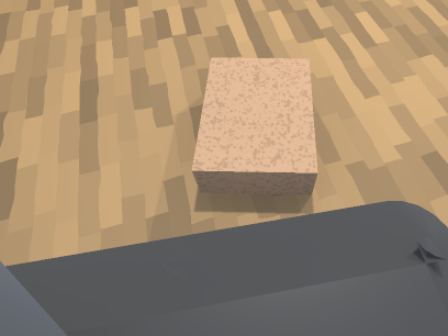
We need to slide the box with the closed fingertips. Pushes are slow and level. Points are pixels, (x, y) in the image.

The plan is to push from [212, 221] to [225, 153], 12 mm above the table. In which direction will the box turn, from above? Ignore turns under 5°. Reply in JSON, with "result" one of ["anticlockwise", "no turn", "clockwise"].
{"result": "clockwise"}
